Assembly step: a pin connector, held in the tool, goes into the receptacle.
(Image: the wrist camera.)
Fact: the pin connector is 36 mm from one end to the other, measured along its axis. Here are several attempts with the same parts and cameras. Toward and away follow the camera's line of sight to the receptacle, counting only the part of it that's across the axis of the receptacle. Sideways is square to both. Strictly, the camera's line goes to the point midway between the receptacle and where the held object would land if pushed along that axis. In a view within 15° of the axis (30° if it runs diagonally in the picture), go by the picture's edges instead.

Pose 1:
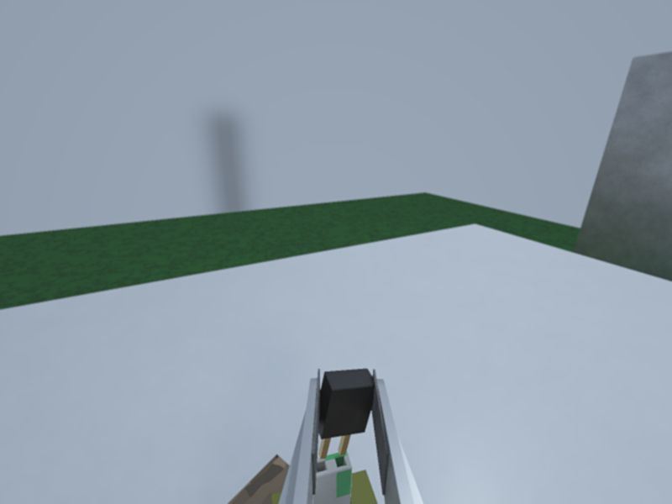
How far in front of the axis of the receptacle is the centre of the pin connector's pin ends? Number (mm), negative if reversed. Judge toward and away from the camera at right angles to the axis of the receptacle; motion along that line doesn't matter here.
1.8
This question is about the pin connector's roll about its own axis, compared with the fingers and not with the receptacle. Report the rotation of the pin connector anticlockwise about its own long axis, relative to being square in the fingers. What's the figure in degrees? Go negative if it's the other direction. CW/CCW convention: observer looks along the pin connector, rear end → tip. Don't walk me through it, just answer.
19
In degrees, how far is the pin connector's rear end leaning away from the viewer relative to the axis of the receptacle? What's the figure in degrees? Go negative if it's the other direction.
3
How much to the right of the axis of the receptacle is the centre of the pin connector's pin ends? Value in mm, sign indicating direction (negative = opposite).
0.5
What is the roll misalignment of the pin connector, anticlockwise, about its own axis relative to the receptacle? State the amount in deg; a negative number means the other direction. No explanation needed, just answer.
4
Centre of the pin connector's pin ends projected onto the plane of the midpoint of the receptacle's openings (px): (331, 467)

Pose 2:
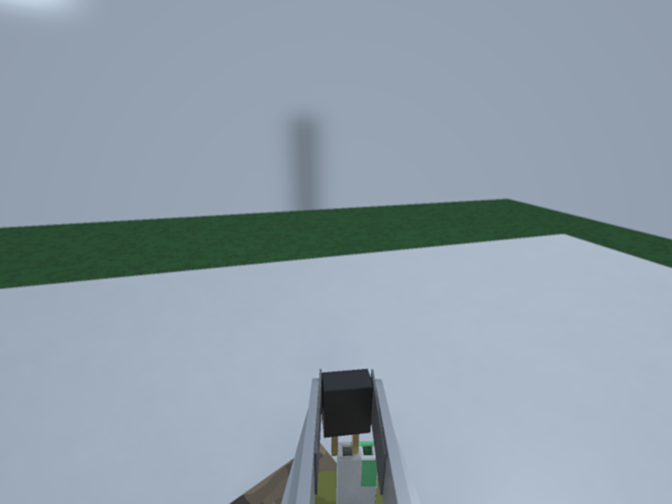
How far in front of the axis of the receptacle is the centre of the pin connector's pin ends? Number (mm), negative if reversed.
1.3
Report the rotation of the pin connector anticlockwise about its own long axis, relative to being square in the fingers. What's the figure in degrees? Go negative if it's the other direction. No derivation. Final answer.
7
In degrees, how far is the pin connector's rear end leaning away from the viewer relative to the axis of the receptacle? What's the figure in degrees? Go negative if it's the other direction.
0
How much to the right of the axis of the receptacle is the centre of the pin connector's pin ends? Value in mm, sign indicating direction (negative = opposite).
-5.0
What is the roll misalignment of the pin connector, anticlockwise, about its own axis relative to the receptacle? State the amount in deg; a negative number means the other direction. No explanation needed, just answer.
6
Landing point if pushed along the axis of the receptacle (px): (344, 452)

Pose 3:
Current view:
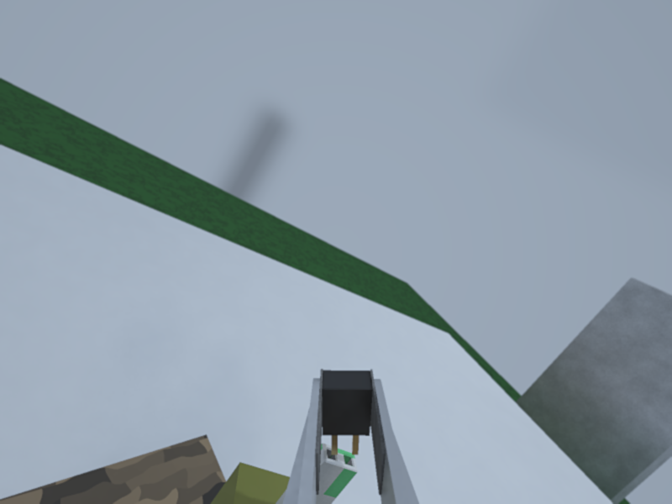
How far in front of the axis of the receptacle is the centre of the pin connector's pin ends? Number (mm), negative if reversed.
0.1
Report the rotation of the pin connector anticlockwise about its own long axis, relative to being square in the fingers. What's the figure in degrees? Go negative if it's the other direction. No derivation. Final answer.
0
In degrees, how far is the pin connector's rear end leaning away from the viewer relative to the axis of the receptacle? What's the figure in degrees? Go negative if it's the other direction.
-24
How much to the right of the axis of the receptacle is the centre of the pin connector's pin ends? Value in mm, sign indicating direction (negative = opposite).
0.1
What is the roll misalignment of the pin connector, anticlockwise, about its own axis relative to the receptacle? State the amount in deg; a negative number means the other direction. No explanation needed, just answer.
-8
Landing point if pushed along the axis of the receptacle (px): (340, 457)

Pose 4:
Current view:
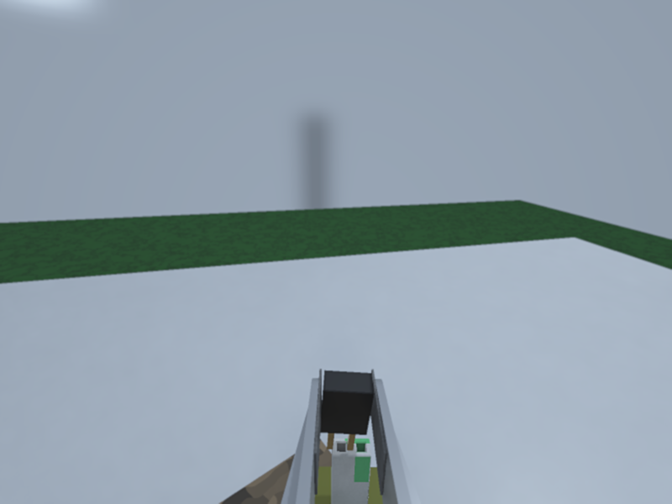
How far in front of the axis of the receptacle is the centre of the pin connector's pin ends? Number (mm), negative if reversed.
2.9
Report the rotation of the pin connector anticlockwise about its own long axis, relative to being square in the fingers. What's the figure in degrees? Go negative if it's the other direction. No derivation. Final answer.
0
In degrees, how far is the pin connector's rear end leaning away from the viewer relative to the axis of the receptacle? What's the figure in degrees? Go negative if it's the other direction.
-4
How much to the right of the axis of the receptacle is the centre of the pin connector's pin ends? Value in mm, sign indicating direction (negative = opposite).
-4.5
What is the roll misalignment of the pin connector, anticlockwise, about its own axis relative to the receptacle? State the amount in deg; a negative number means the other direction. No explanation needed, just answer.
0
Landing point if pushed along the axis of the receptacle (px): (339, 452)

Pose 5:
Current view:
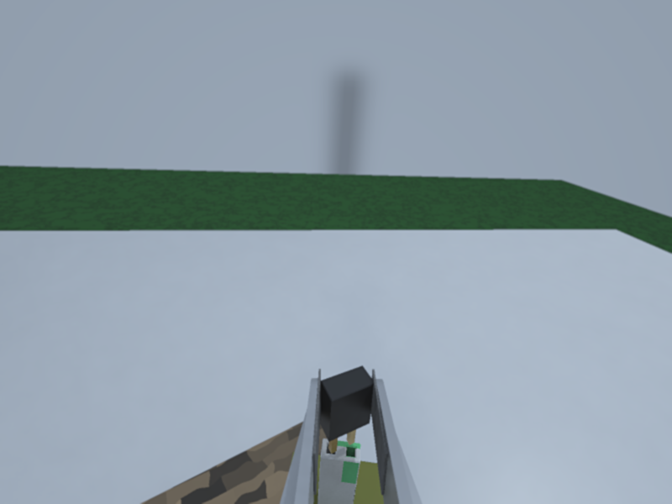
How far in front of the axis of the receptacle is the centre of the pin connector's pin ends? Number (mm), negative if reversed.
0.6
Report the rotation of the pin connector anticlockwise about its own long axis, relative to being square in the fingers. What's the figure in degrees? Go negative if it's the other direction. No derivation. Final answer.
26
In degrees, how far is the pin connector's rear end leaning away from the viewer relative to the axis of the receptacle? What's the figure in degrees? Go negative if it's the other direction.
1
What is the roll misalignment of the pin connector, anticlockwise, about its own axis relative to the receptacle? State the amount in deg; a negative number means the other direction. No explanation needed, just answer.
32
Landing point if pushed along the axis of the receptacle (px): (341, 451)

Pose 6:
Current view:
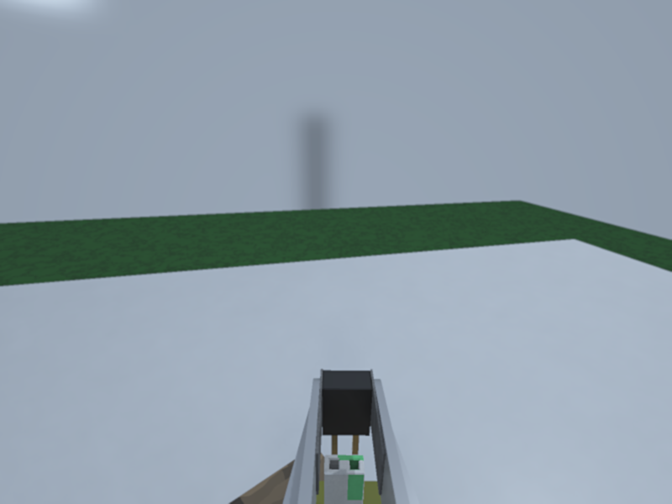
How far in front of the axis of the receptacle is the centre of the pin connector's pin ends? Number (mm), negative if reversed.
0.0
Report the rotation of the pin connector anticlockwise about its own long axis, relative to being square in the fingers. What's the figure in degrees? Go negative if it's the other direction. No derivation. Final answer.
0
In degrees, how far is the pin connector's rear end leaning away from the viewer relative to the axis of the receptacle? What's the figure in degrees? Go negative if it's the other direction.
0
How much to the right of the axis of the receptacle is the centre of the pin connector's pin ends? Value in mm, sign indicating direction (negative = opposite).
0.0
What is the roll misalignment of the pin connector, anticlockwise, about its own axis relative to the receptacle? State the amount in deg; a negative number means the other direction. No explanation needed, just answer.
0
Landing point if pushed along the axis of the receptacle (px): (344, 463)

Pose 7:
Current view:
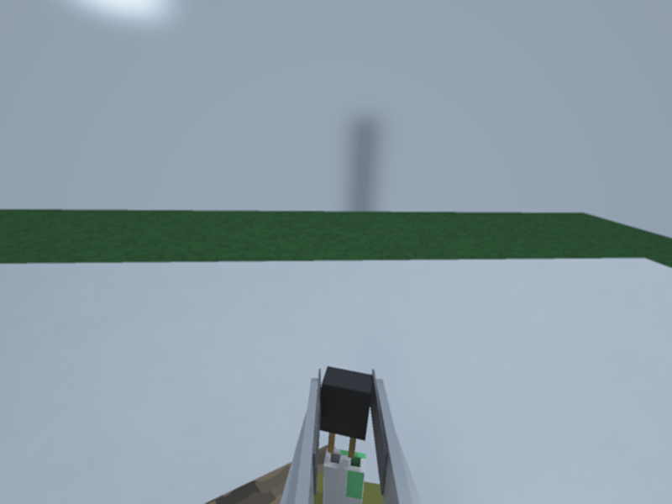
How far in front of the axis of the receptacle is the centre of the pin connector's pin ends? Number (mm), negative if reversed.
-0.2
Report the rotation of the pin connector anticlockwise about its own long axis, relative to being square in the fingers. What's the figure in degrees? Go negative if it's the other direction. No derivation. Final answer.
-12
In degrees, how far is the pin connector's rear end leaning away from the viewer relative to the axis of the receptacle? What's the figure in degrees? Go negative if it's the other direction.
1
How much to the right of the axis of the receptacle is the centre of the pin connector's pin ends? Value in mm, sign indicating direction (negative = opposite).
-1.7
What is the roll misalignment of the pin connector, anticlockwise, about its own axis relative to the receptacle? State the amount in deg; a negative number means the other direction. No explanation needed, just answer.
-3
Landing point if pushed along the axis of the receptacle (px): (340, 458)

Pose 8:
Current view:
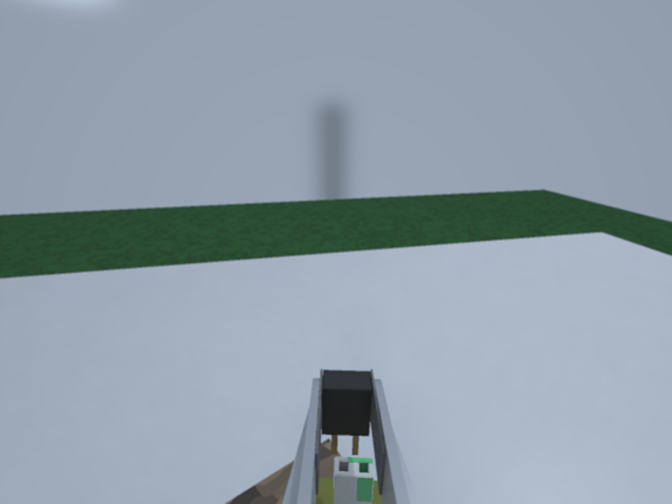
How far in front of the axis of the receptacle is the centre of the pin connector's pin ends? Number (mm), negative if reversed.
0.4
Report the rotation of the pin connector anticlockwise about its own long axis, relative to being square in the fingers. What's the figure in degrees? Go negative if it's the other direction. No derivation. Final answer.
-2
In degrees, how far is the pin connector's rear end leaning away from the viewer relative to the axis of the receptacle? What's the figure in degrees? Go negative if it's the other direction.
2
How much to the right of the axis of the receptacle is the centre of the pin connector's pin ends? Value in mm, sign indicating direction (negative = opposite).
-3.7
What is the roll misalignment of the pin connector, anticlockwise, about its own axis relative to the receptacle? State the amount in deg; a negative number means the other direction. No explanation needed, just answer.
1
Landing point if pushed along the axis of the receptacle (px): (344, 466)
